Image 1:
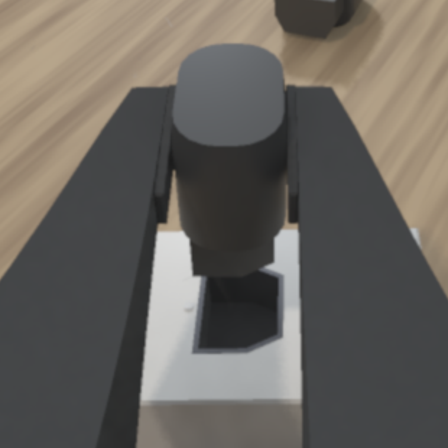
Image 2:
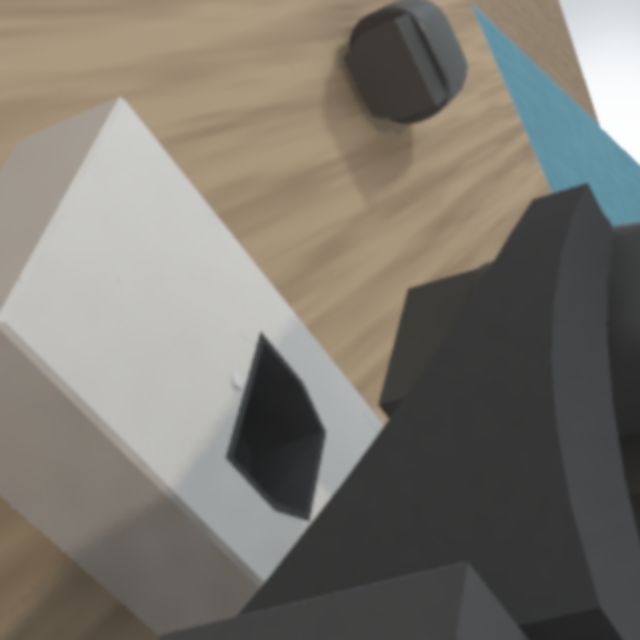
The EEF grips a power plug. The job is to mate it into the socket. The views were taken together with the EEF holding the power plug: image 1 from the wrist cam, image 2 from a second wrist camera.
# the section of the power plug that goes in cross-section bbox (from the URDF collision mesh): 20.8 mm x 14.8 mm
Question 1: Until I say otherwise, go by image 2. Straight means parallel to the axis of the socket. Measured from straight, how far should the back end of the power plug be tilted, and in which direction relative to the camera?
4°, away from the camera
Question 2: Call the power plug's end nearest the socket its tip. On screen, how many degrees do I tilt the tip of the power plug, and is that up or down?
5°, down
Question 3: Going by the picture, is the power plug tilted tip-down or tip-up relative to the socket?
tip-up
